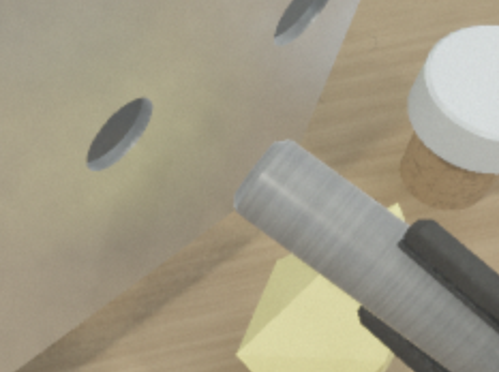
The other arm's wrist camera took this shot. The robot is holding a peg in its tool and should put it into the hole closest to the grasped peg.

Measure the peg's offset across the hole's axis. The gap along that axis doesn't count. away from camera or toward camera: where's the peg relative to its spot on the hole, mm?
away from camera, 11 mm

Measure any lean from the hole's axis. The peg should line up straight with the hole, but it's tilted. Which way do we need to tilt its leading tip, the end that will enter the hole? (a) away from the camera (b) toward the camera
a

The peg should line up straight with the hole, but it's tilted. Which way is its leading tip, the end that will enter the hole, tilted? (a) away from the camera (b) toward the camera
b

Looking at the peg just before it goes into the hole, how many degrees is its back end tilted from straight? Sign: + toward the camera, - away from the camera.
-13°

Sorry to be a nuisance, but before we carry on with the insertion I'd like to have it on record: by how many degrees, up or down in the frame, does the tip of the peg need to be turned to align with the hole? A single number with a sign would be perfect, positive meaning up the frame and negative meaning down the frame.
+5°

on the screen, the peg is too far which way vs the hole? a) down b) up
b

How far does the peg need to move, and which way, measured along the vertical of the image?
11 mm toward the bottom

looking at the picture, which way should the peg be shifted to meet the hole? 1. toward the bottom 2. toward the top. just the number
1
